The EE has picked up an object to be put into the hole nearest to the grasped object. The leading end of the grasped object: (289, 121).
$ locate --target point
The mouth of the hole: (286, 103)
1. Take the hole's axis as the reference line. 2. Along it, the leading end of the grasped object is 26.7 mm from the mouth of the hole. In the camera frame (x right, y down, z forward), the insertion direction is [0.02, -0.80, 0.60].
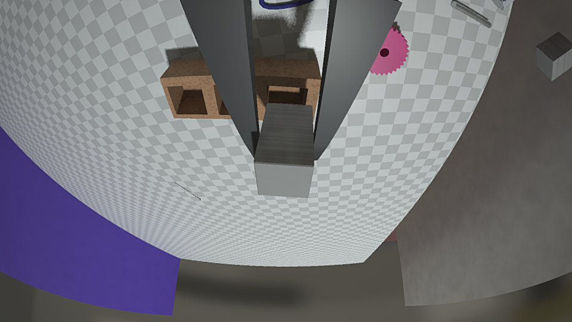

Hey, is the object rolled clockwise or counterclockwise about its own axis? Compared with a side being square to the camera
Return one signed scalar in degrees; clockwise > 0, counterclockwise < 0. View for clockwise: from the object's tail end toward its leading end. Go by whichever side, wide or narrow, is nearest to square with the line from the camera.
-3

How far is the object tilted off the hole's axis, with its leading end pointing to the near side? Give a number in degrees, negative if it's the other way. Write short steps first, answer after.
Leading end at (289, 121)
50 mm back along its center line: (285, 163)
If it were straight, that would be at (288, 166)
The difference has a component of 3.0 px to the near side
At about 0.78 px/mm, that's 3.0 / 0.78 = 3.8 mm
Its tail end leans asin(3.8 / 50) = 4° that way, so its leading end points to the far side
Answer: -4

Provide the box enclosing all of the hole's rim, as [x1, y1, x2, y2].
[266, 85, 308, 118]

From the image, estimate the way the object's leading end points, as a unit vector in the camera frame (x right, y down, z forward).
[0.07, -0.75, 0.66]

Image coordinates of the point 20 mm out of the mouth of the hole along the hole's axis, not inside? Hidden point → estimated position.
(285, 116)

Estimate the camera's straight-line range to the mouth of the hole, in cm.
21.8 cm

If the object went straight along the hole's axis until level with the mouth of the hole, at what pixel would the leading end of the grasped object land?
(289, 102)

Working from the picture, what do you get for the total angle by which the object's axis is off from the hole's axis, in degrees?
5°
